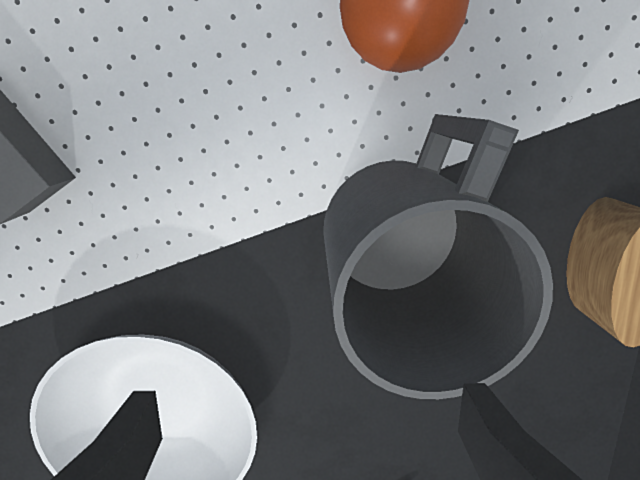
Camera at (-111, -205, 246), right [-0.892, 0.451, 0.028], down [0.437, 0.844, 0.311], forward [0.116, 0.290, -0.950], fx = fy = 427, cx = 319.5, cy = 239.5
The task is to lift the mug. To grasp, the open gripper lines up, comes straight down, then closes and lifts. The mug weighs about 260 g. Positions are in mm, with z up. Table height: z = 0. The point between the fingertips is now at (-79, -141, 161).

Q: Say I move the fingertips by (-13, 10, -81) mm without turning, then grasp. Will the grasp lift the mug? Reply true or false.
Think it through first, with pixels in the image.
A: Open fingertips: (260, 287) and (431, 284)
Their height above the table: 80 mm
Way in: clear.
The fingers overlap it by 23 mm from their tips.
Width at the pads: 3 mm
Once gripped, the pads press on it head-on.
Weight: about 260 g
Center of mass: (412, 243), 42 mm horizontally from the middle of where it's gripped
The pads can hold that.
Answer: true

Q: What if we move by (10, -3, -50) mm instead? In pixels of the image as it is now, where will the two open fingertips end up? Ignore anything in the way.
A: (176, 320) and (382, 316)

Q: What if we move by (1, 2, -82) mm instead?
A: (223, 284) and (394, 282)

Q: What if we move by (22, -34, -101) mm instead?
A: (148, 221) and (311, 219)

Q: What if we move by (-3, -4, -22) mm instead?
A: (185, 347) and (437, 342)

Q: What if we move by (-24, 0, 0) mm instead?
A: (245, 375) and (553, 369)

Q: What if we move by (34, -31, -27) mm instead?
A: (30, 316) and (283, 312)

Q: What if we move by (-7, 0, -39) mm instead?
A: (217, 322) and (440, 318)
